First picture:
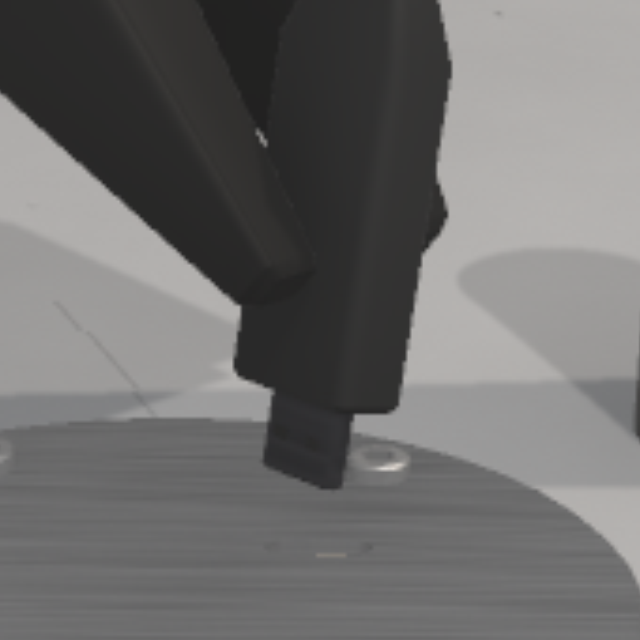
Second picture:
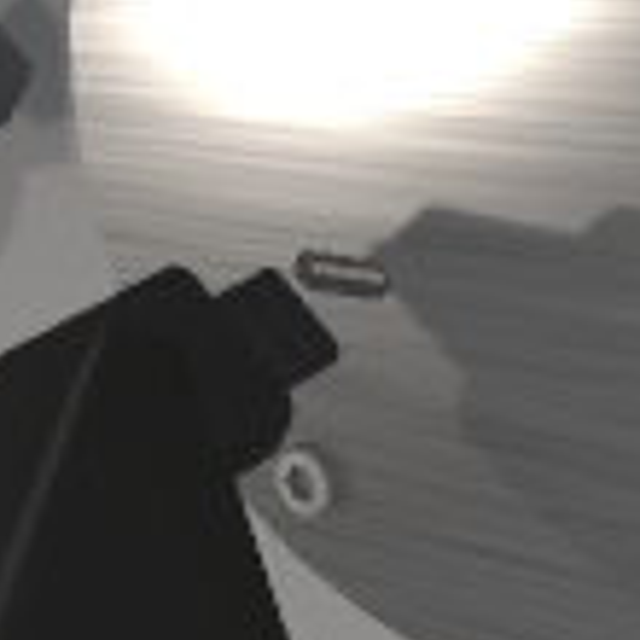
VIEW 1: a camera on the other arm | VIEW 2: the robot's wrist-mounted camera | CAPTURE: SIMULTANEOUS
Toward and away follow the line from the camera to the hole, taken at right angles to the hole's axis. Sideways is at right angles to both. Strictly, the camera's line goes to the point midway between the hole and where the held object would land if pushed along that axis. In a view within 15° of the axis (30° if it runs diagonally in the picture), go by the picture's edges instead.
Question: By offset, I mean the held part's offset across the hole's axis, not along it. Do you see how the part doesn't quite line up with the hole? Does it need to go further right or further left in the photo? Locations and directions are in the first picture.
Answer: It needs to go further right.
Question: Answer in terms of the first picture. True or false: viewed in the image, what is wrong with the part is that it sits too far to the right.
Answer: False
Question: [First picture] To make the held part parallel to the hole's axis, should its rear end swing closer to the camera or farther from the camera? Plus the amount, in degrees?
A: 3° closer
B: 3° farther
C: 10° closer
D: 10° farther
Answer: C
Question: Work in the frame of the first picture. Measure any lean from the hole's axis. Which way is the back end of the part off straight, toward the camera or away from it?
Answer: Away from the camera, by 10°.
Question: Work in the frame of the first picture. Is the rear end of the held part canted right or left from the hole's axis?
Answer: Right
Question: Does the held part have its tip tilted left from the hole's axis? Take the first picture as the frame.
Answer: Yes
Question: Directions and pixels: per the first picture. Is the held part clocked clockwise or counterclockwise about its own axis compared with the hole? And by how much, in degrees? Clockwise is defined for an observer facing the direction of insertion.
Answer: Clockwise, 43°
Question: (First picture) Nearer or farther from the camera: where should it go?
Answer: nearer
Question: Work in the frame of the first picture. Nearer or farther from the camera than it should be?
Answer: farther
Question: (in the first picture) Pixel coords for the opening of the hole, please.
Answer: (318, 546)
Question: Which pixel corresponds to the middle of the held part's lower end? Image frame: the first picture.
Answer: (301, 477)
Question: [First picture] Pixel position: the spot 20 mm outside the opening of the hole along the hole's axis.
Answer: (311, 315)
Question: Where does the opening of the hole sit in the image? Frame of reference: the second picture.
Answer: (340, 275)
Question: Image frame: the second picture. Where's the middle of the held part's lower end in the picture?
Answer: (303, 313)
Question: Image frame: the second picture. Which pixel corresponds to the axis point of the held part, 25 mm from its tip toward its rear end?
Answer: (7, 481)
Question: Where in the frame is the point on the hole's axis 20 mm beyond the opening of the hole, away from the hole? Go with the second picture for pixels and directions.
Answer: (143, 355)
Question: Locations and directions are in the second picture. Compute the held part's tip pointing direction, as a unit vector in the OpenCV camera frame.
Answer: [0.74, -0.31, 0.59]
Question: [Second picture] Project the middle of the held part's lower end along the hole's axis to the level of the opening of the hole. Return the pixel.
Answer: (355, 291)
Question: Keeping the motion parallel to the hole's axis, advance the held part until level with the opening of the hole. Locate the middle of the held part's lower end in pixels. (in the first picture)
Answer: (303, 541)
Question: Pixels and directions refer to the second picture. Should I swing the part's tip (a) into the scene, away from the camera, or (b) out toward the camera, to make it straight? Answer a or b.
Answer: a
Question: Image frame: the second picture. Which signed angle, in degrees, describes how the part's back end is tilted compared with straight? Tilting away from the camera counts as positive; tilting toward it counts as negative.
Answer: +13°
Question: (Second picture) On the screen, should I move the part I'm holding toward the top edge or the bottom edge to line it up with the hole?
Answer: top
